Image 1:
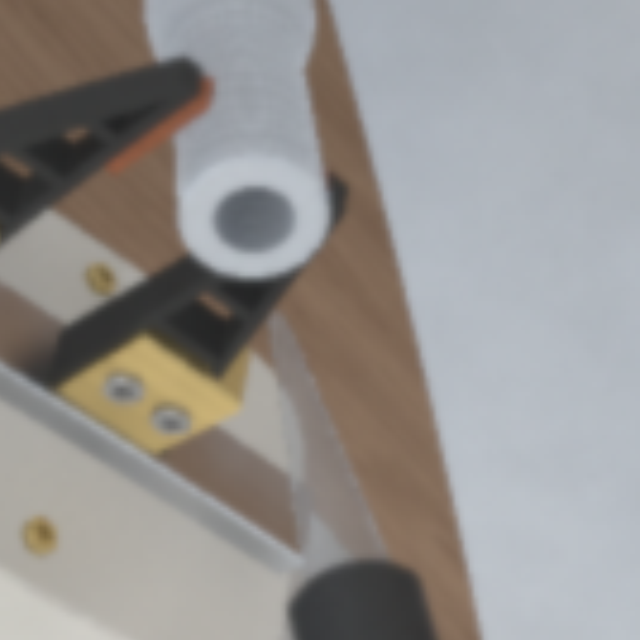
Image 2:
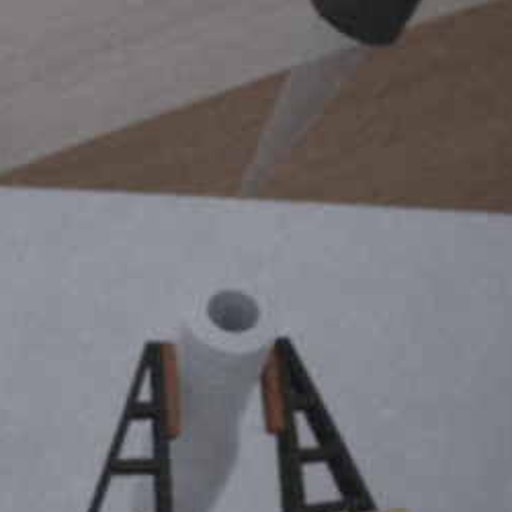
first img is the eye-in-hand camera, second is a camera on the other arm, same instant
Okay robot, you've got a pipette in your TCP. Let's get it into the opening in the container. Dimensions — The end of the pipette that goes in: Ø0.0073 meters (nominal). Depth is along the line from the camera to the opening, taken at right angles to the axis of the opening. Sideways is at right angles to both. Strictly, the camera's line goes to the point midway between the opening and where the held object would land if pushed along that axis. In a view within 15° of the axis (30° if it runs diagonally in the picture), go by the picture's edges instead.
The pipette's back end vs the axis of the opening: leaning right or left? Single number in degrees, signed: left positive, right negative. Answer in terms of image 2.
-16

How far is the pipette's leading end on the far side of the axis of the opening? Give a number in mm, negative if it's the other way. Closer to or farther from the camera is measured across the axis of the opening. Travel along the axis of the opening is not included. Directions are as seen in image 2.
+1.9

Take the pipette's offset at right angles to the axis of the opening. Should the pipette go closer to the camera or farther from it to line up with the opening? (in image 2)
Closer
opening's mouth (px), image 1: (254, 220)
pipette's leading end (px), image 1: (275, 317)
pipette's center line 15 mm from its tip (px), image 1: (315, 457)
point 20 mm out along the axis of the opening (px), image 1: (268, 345)
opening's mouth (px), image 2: (233, 310)
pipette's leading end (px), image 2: (242, 196)
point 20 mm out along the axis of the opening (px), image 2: (260, 212)
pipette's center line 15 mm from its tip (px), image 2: (296, 108)
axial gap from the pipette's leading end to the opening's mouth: 20.3 mm
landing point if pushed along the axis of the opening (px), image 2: (217, 296)
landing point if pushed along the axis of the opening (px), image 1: (260, 191)
